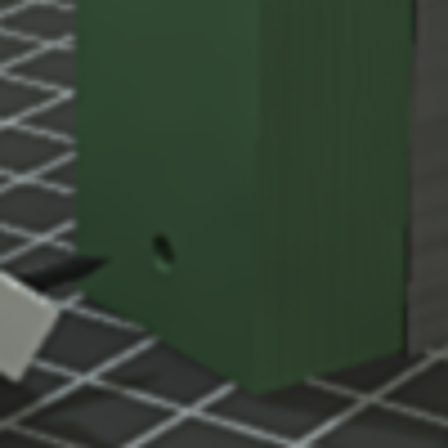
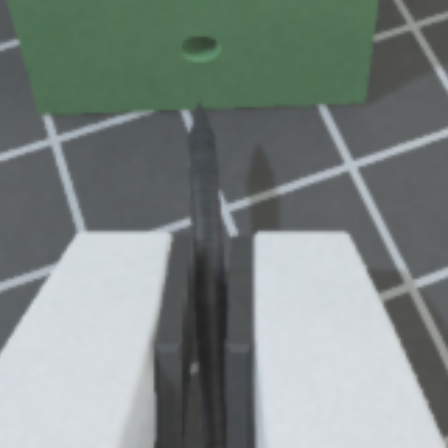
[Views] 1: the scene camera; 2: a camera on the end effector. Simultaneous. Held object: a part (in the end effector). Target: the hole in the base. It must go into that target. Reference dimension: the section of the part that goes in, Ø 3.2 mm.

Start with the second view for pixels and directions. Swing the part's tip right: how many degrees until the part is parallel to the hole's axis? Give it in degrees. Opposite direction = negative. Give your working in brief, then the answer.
Tip at [199, 104]
30 mm back along its center line: [215, 374]
If it were straight, that would be at [202, 375]
The difference has a component of 13.1 px right
At about 10.7 px/mm, that's 13.1 / 10.7 = 1.2 mm
Its tail end leans asin(1.2 / 30) = 2° that way, so its tip points left
Answer: +2
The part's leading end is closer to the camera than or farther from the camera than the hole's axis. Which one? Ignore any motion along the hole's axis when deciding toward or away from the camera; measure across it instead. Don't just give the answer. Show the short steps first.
The second view: tip at [199, 104], hole at [199, 49]
The first view: tip at [109, 258], hole at [162, 252]
Let g be the gap along the axis, d the offset away from the second view's camera, and s the offset to the right in the second view
s ≈ -0.1 mm
In the second view it looks 6.1 mm out along the axis: 0.81 g + 0.59 d = 6.1
In the first view it looks -1.0 mm across the axis (down is positive): 0.87 d + 0.49 s = -1.0
Solving: g = 8.3 mm, d = -1.1 mm
Answer: closer
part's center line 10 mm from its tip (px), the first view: [46, 277]
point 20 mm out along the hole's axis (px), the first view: [33, 288]
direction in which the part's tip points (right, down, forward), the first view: [0.77, -0.18, 0.61]
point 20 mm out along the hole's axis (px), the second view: [201, 203]
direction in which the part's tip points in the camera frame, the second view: [-0.08, -0.76, 0.64]
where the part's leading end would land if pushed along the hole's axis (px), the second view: [199, 43]
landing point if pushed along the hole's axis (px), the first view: [162, 244]
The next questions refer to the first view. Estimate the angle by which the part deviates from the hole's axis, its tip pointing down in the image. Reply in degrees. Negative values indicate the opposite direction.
-1
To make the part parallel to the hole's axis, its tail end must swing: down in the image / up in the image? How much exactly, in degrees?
up, 1 degree
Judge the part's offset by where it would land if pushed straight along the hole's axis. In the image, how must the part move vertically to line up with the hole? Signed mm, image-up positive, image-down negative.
-1.0 mm
